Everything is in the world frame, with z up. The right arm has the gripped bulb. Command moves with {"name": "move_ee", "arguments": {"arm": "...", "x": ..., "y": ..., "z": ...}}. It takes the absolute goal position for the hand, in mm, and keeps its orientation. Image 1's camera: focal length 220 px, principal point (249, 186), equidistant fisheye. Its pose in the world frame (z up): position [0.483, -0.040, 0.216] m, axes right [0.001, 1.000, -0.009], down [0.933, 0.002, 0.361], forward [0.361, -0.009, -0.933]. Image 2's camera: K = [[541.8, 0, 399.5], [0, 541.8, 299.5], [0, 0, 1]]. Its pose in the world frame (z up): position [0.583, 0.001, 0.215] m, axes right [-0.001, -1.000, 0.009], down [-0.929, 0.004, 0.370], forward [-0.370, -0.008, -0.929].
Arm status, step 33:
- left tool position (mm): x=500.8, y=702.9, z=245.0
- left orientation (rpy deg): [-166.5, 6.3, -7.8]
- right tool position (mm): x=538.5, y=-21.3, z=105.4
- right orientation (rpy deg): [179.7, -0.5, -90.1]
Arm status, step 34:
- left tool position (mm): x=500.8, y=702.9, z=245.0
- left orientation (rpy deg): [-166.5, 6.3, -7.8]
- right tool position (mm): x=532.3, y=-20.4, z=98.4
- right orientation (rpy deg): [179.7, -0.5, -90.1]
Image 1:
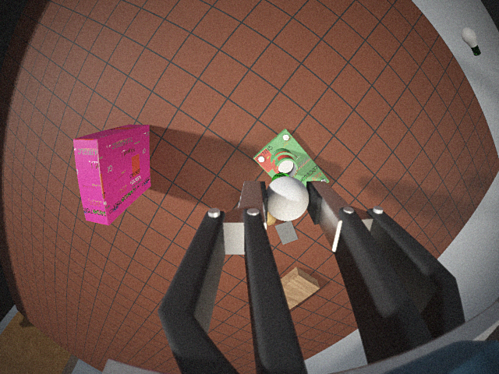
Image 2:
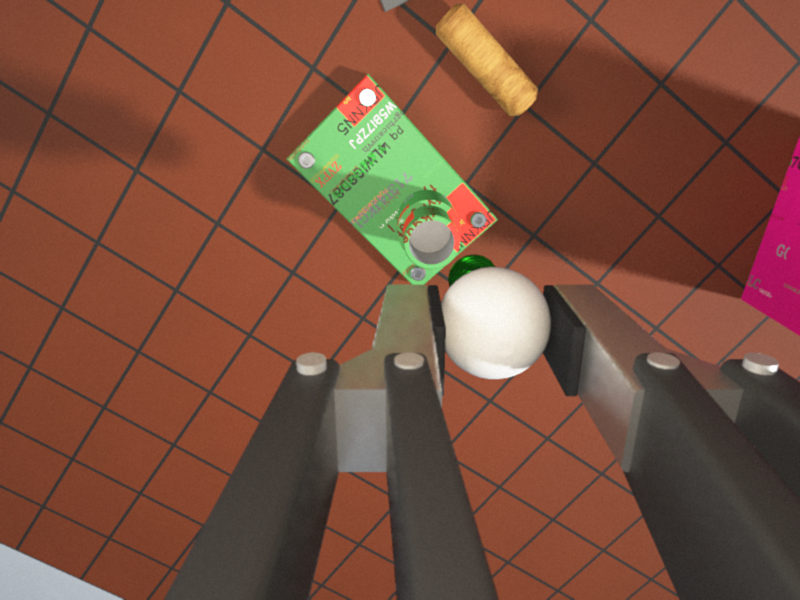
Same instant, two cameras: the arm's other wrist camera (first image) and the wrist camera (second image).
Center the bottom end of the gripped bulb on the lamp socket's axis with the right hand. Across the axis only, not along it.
{"name": "move_ee", "arguments": {"arm": "right", "x": 533.1, "y": -11.2, "z": 98.4}}

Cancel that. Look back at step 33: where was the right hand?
x=538.5, y=-21.3, z=105.4
